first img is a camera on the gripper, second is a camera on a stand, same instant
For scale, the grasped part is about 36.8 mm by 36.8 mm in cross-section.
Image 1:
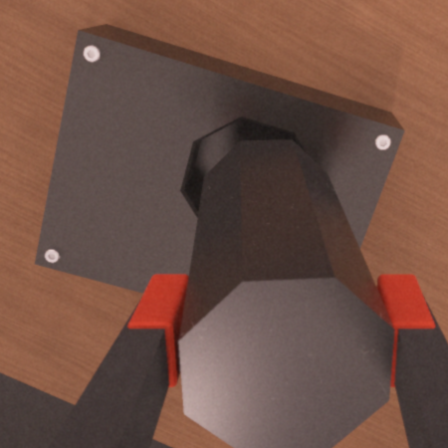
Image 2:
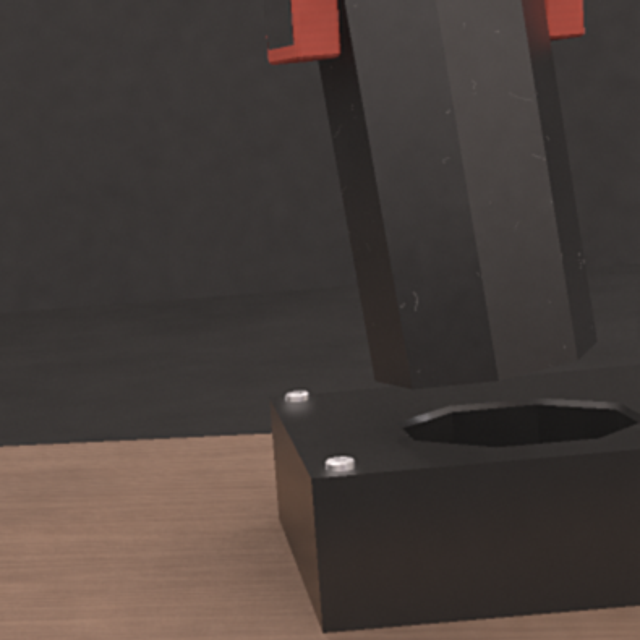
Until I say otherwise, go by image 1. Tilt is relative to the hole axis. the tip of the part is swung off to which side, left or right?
left
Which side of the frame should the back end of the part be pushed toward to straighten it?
Left
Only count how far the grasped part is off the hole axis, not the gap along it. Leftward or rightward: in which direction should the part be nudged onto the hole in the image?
Leftward
